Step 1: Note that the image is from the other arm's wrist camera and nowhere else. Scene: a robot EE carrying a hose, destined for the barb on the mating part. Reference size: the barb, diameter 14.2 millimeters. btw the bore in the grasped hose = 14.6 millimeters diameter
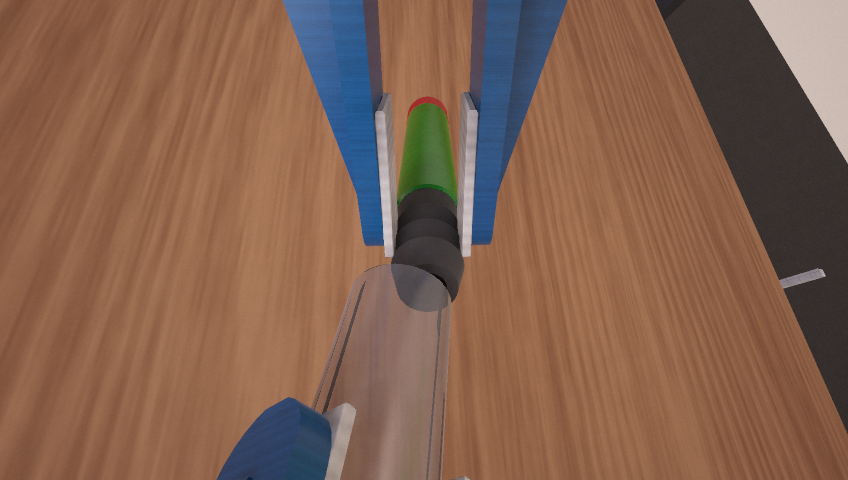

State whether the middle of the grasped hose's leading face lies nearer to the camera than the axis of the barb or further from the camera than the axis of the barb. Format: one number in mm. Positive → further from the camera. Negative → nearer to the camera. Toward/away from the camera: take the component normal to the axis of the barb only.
0.9
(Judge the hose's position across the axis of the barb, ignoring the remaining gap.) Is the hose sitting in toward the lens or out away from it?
out
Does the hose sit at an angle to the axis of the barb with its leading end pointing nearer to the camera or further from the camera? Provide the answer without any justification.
nearer
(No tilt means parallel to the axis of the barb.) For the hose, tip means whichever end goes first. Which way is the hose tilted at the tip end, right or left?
Right
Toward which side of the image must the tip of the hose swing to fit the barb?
Left
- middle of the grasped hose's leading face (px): (400, 301)
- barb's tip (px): (427, 288)
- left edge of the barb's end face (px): (396, 287)
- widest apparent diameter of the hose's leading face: 101 px
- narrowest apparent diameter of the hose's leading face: 71 px
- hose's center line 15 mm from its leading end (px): (386, 375)
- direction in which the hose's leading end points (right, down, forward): [0.09, -0.60, 0.79]
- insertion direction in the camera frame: [0.01, -0.54, 0.84]
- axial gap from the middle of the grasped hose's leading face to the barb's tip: 2.6 mm
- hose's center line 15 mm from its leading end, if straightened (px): (395, 370)
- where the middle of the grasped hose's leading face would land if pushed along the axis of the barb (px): (401, 291)
